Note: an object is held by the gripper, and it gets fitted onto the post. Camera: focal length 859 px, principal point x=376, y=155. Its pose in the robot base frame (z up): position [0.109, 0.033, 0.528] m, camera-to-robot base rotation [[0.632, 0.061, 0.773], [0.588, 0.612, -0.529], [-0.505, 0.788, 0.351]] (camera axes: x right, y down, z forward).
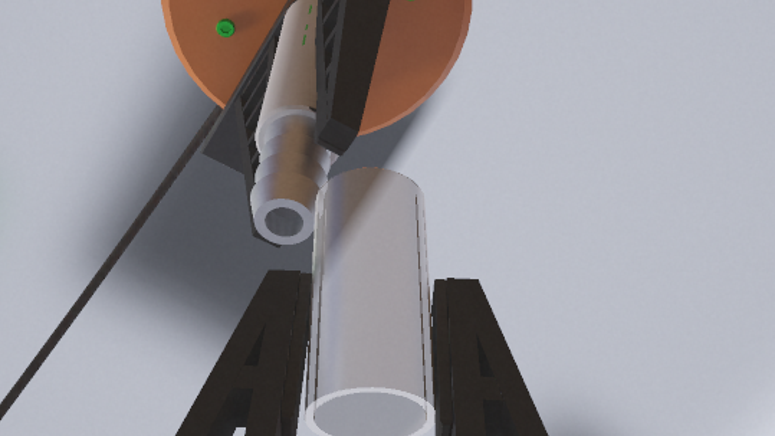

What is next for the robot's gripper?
Tilt the object's rear end 3° to the left and 12° nearer to the camera, pivoting on its leading end. Move the object 13.0 mm to the left and 18.2 mm further from the camera. Then slide it straight on.
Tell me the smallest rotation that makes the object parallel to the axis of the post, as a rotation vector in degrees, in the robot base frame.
[-6, -7, 8]
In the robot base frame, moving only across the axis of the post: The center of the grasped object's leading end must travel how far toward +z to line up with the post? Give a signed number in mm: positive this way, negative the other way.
21.4
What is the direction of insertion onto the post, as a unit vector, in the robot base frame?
[0.61, -0.77, -0.20]
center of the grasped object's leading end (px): x=370, y=202
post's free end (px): x=284, y=222
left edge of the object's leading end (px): x=316, y=198
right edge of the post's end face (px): x=314, y=225
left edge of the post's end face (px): x=254, y=218
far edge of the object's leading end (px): x=363, y=234
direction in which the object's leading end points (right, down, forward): [0.00, -0.74, 0.67]
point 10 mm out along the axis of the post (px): x=276, y=262
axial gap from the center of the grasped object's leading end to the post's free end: 14.1 mm
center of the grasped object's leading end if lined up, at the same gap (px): x=273, y=281
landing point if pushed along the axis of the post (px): x=373, y=145
